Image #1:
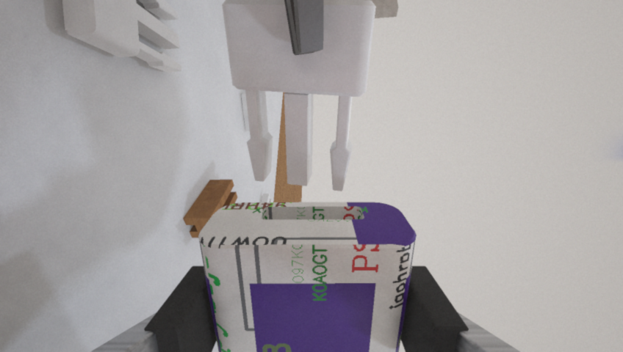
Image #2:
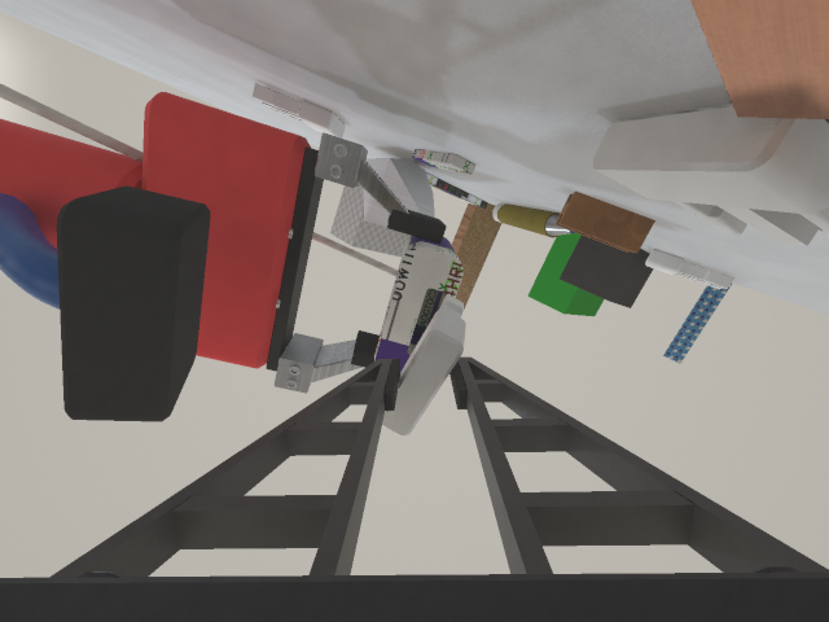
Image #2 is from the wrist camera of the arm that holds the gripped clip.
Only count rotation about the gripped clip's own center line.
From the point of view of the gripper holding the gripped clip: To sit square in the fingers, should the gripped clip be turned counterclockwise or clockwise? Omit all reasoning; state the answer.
Counterclockwise

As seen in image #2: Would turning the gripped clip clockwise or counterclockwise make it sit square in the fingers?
Counterclockwise

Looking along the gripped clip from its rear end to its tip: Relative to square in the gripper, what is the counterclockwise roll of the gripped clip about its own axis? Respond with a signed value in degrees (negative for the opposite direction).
-29.5
